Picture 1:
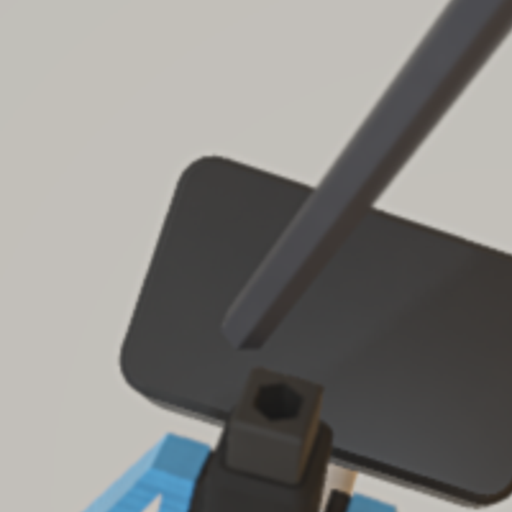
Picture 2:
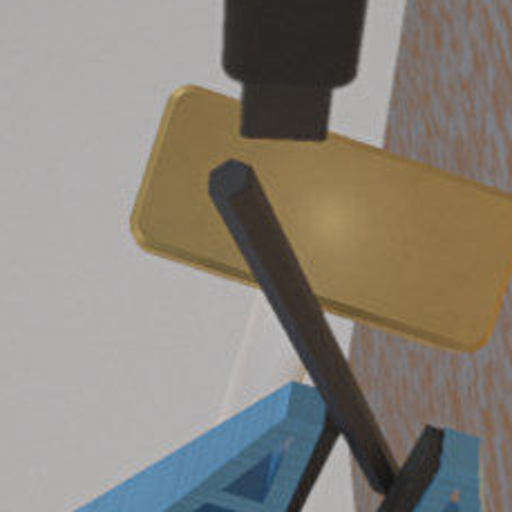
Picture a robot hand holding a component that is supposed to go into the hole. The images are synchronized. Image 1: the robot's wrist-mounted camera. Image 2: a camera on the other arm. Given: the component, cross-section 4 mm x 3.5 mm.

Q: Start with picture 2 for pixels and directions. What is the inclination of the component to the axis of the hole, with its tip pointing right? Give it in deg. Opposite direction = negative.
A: -18
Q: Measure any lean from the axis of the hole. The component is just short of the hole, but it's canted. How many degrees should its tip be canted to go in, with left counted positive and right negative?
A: -18°
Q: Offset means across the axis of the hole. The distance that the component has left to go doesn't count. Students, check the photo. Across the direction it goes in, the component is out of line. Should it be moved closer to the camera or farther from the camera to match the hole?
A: Farther
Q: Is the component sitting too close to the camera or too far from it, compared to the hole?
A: Too close
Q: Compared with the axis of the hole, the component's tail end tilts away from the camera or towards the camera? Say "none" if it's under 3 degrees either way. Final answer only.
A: away
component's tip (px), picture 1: (242, 331)
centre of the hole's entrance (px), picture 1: (277, 401)
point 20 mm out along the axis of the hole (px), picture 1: (300, 227)
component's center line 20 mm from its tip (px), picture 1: (335, 207)
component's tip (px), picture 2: (228, 177)
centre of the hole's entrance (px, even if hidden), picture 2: (283, 110)
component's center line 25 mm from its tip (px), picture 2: (307, 329)
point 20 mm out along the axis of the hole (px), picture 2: (267, 285)
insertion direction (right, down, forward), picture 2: [0.06, -0.57, -0.82]
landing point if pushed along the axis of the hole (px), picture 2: (231, 120)
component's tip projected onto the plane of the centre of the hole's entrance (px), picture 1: (238, 378)
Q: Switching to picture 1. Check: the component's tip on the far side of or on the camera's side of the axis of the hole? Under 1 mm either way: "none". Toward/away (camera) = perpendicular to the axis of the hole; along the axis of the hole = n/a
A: far side
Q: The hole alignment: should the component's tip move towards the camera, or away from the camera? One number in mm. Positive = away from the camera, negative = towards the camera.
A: -2
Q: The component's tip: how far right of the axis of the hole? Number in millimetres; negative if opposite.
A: -3
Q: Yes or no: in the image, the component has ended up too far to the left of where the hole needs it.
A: Yes
